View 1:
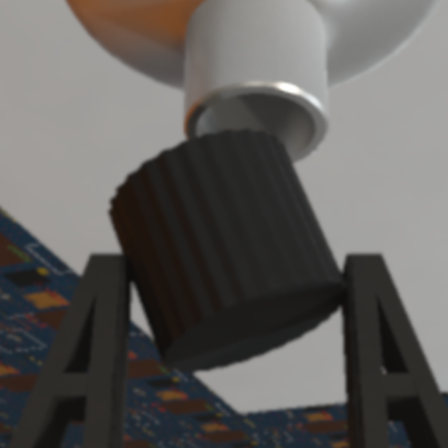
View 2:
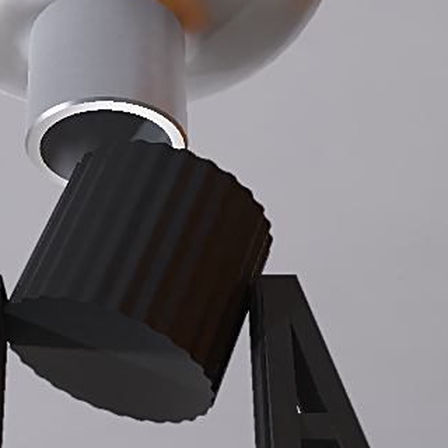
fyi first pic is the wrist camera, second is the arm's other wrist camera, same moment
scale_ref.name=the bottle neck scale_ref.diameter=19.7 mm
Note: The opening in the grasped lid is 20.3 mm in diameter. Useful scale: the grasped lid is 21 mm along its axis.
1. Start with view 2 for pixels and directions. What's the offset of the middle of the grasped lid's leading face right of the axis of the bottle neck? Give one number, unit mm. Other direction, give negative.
7.6

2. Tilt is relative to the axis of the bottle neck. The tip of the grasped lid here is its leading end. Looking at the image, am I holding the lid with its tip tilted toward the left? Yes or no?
No

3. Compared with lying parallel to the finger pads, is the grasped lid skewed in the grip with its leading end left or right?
right

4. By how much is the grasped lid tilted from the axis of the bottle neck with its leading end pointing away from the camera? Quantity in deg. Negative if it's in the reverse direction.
5

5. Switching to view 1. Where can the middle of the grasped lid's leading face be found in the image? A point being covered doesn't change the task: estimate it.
(198, 187)

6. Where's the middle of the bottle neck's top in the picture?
(256, 131)

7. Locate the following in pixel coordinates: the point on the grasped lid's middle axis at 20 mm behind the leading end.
(253, 321)

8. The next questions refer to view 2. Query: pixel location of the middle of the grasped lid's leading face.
(170, 214)

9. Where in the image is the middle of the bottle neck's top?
(106, 151)

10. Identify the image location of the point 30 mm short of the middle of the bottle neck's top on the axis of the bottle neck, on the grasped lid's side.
(104, 381)

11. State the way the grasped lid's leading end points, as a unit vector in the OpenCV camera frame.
[0.35, -0.83, 0.43]

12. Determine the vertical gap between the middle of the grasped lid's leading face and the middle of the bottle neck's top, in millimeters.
8.9 mm

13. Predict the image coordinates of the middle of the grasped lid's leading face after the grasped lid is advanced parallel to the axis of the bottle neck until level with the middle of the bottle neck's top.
(169, 151)

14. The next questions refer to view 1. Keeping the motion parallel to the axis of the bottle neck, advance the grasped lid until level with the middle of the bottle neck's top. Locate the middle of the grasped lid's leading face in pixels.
(199, 131)
